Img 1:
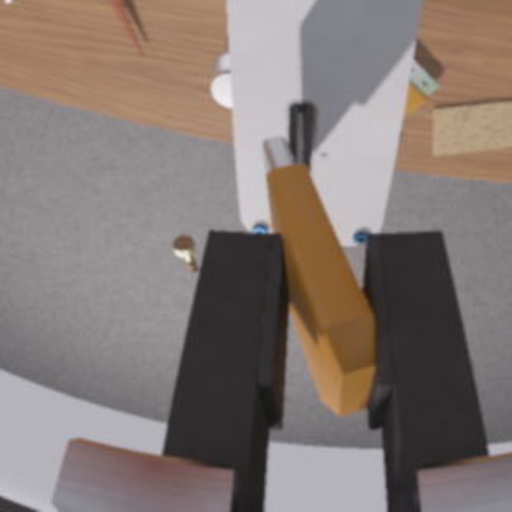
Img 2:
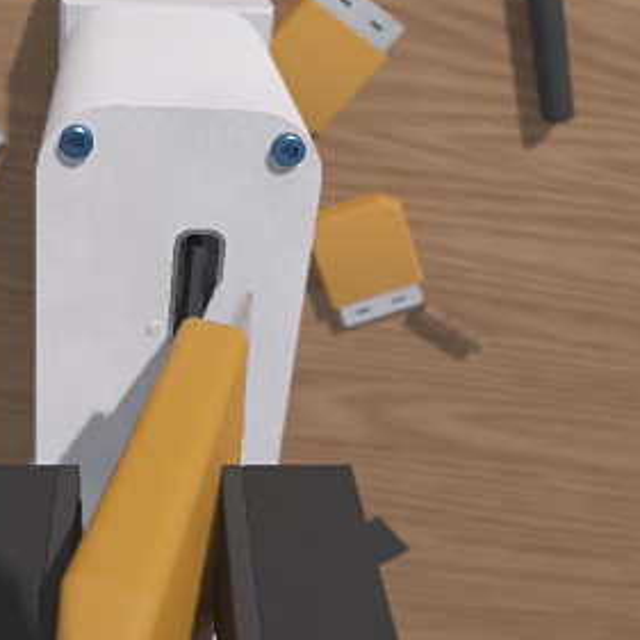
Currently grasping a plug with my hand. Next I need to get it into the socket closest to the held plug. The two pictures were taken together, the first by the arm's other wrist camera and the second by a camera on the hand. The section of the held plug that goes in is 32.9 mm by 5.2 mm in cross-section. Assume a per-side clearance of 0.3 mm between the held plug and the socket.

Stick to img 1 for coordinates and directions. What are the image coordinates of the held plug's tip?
(277, 188)
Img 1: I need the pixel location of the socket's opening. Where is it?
(299, 156)
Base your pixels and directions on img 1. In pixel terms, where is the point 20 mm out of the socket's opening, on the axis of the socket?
(293, 216)
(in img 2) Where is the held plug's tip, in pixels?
(229, 382)
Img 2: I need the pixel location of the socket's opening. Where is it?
(192, 327)
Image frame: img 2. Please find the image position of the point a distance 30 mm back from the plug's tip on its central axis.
(166, 569)
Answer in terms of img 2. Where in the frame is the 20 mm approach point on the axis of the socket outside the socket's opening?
(203, 427)
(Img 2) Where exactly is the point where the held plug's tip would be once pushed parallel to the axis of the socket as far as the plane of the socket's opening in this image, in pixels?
(220, 328)
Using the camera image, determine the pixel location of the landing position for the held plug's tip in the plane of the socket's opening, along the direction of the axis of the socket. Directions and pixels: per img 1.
(282, 154)
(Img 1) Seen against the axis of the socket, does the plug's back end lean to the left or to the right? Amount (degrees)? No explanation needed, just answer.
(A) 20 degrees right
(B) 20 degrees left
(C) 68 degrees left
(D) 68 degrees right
A
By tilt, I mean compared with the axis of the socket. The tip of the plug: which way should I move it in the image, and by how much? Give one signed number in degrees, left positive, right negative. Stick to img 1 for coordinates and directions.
-20°
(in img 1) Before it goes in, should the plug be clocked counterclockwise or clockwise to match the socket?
clockwise
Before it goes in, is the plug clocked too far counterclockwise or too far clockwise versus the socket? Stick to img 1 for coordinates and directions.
counterclockwise
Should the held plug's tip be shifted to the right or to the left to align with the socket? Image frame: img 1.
Right
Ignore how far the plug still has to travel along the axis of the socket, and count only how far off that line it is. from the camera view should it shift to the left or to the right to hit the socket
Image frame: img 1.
to the right
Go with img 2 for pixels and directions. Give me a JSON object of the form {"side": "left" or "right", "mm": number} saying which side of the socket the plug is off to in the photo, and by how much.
{"side": "right", "mm": 4.3}
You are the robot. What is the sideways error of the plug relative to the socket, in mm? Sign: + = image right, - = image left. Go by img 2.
+4.3 mm
